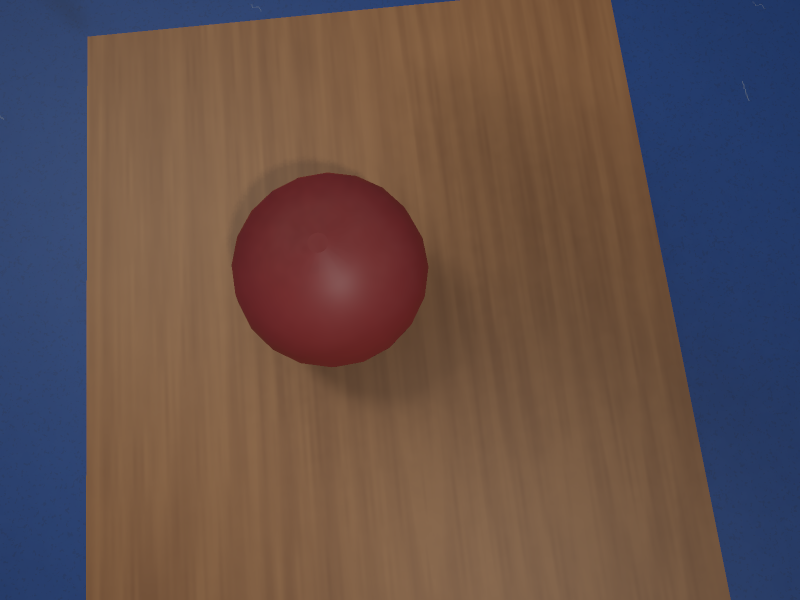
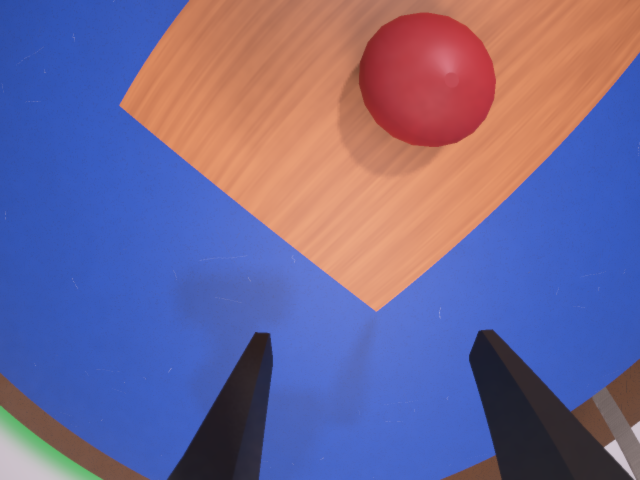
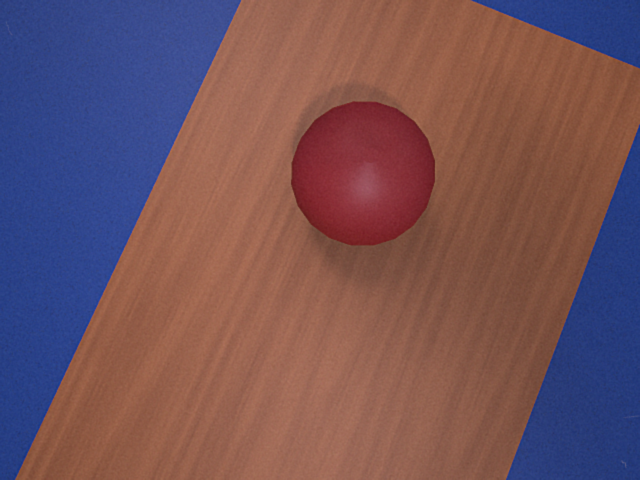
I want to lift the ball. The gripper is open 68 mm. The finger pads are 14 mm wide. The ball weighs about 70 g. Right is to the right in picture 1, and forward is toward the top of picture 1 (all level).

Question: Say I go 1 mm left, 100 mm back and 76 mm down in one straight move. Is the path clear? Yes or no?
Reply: No
